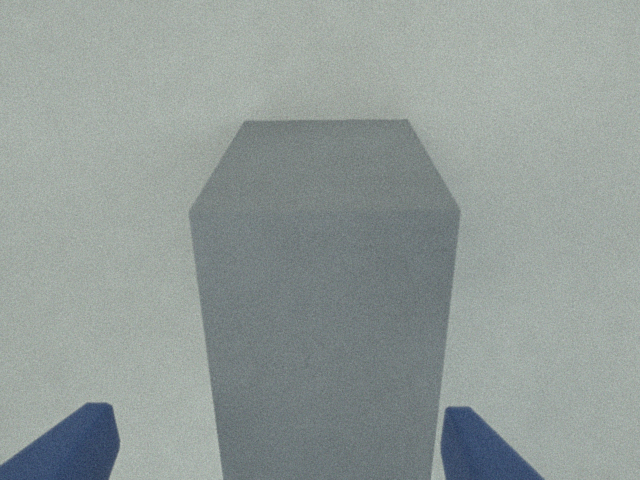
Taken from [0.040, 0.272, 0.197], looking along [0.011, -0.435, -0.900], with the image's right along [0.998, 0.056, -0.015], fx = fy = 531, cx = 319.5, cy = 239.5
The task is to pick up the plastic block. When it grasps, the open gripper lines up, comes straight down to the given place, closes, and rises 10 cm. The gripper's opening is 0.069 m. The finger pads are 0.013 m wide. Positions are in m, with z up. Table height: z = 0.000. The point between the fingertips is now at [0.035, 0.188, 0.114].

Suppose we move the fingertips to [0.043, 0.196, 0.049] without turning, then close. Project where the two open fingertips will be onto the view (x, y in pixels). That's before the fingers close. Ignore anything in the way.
[212, 253] and [431, 254]

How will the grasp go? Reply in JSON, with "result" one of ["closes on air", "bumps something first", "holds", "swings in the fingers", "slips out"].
{"result": "holds"}

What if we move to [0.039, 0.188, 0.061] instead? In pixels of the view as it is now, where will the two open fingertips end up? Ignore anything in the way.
[191, 293] and [420, 295]

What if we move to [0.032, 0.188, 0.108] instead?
[111, 404] and [423, 408]

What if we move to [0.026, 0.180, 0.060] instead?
[151, 312] and [375, 314]
